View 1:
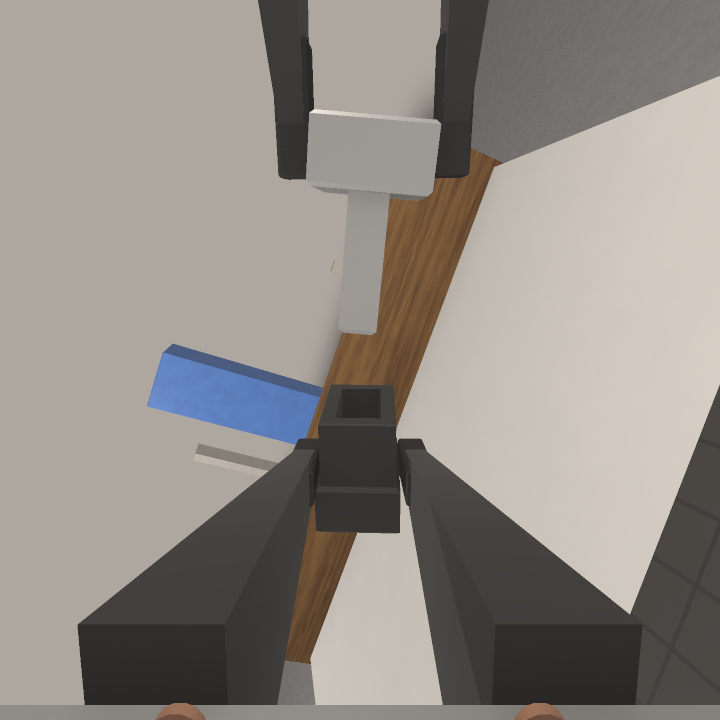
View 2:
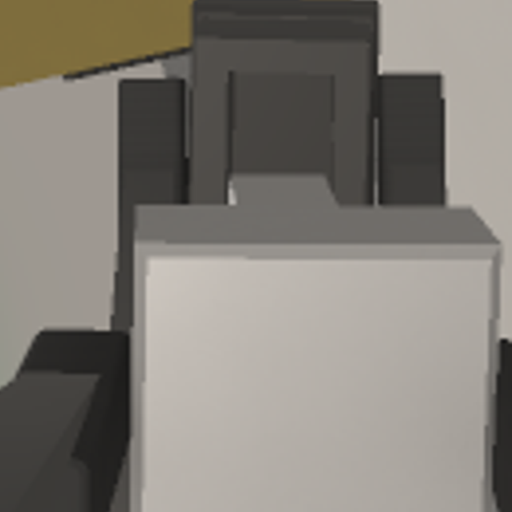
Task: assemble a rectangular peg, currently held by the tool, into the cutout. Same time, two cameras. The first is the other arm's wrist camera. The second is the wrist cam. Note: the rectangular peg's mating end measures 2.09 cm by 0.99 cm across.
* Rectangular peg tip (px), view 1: (358,326)
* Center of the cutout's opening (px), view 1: (359,402)
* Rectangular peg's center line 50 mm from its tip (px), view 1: (375,131)
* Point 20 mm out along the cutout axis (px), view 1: (359,339)
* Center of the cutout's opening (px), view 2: (278,171)
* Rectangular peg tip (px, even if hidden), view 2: (273,268)
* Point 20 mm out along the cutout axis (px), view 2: (274,206)
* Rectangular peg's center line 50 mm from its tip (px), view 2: (315,422)
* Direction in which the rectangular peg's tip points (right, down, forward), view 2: [-0.11, -0.10, 0.99]
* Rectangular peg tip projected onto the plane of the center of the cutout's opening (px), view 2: (279,217)
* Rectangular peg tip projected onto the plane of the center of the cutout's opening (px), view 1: (359,409)

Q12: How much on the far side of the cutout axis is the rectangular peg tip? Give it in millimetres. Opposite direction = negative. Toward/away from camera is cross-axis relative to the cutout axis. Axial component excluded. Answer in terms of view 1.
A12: -6

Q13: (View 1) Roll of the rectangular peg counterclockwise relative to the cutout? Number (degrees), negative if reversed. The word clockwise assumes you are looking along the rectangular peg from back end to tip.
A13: 0

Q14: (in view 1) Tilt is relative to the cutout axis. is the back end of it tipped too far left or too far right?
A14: right

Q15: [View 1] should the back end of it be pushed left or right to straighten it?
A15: left

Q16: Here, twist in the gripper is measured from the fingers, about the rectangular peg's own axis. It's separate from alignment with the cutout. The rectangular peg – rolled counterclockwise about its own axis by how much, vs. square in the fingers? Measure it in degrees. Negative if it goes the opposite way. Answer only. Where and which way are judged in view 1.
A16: 0

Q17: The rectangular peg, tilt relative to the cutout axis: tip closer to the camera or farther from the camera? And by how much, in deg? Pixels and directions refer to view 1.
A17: 0°

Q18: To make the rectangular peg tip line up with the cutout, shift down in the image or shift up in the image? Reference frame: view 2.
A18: Up
